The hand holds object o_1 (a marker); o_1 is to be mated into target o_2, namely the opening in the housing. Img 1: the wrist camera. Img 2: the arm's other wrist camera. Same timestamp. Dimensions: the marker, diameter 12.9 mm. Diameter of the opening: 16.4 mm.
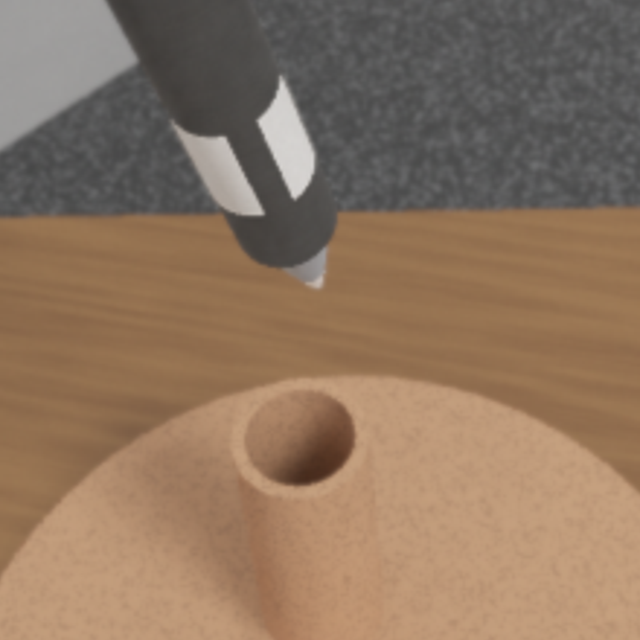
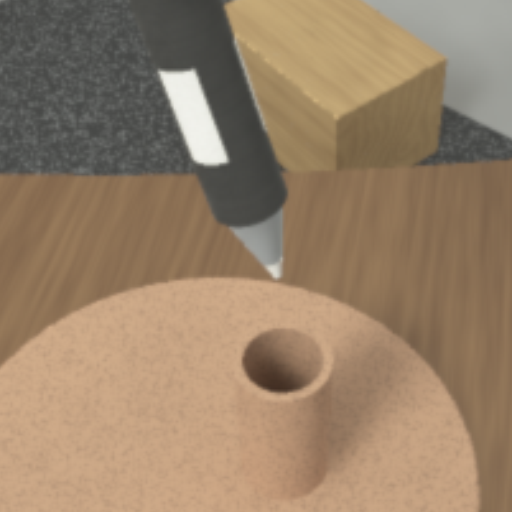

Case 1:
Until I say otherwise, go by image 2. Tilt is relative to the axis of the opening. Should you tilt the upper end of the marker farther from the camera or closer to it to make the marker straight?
closer

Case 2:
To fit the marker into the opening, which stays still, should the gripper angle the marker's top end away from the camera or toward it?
Angle the top end 8 degrees toward the camera.

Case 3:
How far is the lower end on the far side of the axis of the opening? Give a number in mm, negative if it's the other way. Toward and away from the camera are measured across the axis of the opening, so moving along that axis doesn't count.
-5

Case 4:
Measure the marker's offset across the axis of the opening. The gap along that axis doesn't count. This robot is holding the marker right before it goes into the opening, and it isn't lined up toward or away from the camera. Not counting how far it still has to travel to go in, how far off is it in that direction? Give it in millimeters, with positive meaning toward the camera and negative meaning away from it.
+5 mm

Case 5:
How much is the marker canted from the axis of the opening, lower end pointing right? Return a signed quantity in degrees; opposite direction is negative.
14

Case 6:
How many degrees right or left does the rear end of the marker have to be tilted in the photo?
14° right.

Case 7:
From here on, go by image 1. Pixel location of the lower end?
[317, 284]

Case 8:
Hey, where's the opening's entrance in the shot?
[300, 436]

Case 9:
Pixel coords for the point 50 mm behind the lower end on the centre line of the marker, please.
[216, 74]

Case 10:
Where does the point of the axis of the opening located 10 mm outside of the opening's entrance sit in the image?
[294, 395]

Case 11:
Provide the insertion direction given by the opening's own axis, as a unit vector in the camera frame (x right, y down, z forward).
[0.09, 0.79, 0.61]

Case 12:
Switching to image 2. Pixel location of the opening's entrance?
[282, 359]

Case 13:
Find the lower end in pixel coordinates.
[278, 275]

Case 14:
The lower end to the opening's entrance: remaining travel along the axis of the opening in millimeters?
35 mm

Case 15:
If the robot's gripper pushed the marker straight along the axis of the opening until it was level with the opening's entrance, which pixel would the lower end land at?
[281, 380]

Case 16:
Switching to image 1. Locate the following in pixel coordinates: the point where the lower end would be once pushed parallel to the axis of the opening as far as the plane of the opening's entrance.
[334, 439]
